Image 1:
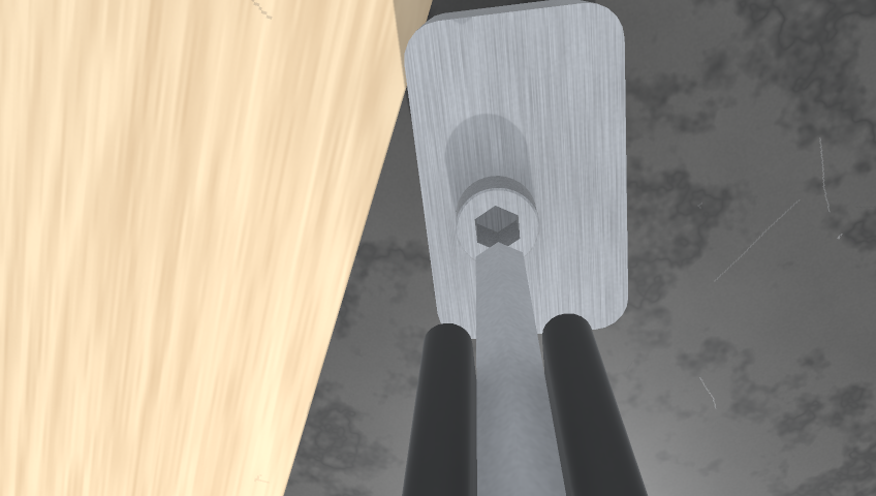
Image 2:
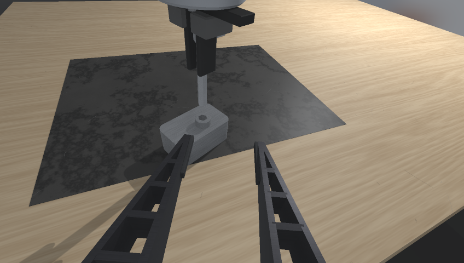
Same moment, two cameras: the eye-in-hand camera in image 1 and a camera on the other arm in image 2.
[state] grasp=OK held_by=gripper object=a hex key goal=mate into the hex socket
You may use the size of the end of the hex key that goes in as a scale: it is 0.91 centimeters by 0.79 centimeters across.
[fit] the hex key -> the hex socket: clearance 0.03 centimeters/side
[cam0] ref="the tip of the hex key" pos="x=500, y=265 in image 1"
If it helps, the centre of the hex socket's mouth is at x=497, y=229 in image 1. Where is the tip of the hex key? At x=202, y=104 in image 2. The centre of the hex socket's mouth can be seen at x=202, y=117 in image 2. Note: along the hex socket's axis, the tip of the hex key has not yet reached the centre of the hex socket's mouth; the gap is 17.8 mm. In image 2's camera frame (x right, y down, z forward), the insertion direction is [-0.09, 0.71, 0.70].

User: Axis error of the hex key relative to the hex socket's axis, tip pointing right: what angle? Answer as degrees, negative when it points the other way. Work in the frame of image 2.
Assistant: 0.2
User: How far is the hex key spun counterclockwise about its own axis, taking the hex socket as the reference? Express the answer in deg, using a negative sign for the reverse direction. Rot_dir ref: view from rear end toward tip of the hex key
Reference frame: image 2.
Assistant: 0.0
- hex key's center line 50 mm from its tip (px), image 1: x=518, y=464
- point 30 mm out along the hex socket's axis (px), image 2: x=202, y=93
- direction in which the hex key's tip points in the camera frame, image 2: [-0.08, 0.71, 0.70]
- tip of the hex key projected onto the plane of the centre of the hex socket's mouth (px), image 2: x=202, y=117
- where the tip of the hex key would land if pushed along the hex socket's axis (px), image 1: x=496, y=228
